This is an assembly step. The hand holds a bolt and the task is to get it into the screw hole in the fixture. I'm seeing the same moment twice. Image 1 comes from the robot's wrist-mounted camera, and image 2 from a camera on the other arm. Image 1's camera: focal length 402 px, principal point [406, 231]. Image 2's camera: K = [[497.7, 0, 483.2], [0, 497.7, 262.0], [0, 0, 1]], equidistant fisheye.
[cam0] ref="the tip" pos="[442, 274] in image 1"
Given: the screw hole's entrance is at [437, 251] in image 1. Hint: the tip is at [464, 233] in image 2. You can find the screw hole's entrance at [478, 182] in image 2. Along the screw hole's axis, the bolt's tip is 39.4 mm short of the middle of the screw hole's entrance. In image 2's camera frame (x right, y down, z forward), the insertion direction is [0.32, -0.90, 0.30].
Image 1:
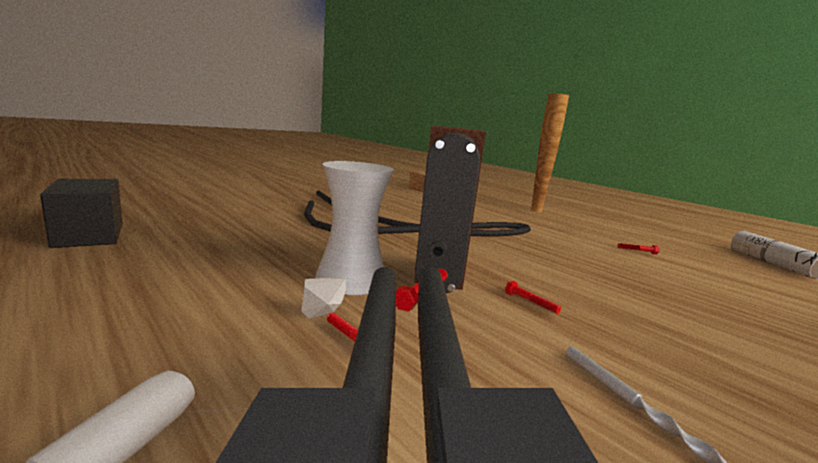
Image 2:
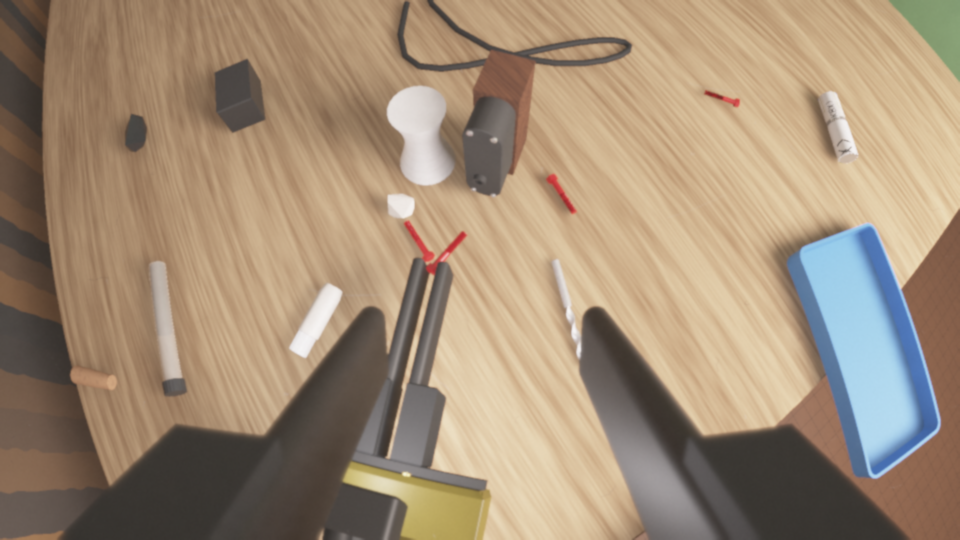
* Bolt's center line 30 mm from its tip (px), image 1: [408, 297]
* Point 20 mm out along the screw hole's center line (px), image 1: [434, 264]
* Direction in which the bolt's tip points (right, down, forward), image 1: [0.47, -0.17, 0.86]
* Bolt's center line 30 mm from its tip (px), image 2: [434, 267]
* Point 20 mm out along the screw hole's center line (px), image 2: [468, 207]
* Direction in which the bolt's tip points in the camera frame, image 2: [0.63, -0.73, 0.27]
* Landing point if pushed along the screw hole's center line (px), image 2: [484, 181]
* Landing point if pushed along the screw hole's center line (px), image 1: [446, 246]
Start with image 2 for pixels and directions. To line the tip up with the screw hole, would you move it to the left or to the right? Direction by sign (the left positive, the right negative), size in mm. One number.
3.5
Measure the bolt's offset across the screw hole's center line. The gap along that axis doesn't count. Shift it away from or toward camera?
Away
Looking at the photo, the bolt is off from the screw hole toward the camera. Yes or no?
Yes
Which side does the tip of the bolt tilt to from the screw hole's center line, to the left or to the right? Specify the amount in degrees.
Right, 20°
